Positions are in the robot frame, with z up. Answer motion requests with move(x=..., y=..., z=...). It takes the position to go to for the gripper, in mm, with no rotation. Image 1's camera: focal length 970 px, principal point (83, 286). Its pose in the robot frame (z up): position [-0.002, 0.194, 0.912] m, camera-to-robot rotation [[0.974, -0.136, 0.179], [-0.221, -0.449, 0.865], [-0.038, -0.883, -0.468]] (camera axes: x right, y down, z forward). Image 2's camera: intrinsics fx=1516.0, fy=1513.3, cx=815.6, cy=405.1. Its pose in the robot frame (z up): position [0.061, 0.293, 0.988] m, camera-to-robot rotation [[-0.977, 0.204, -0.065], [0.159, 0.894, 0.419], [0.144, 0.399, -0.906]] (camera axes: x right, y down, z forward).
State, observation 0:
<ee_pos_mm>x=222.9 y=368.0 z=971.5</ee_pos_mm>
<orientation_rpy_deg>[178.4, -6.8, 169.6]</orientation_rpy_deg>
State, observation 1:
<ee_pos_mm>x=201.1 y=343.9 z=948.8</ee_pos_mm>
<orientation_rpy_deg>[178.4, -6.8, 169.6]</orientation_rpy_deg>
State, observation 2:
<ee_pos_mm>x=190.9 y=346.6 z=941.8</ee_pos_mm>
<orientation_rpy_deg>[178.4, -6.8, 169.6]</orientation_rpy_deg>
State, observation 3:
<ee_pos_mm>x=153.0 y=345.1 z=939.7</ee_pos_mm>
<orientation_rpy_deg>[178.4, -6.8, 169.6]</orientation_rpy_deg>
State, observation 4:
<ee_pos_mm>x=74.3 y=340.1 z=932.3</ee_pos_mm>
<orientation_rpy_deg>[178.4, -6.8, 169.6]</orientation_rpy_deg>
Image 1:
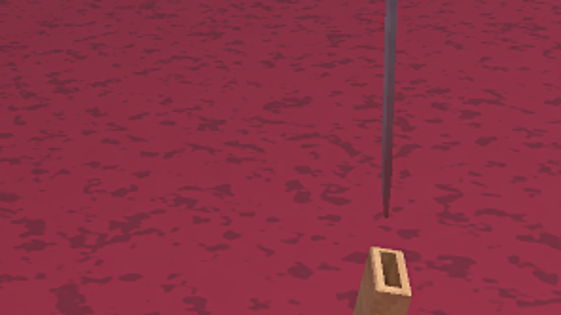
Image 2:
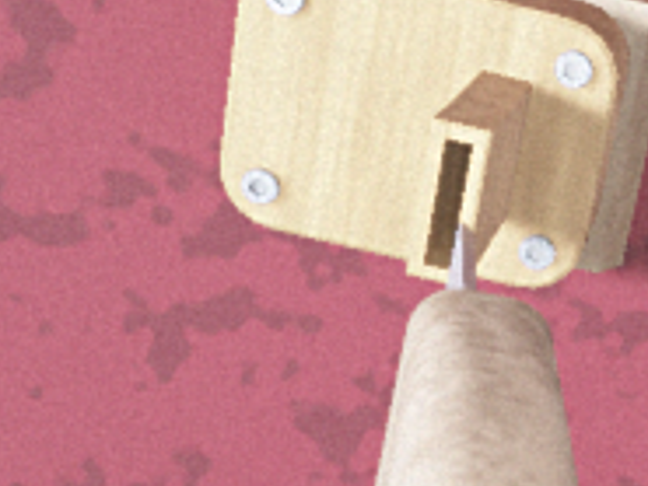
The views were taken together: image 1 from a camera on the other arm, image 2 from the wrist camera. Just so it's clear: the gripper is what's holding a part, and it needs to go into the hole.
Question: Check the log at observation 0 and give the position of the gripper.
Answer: x=222.9 y=368.0 z=971.5
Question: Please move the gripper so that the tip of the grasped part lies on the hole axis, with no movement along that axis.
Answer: move(x=76.0, y=336.3, z=931.9)
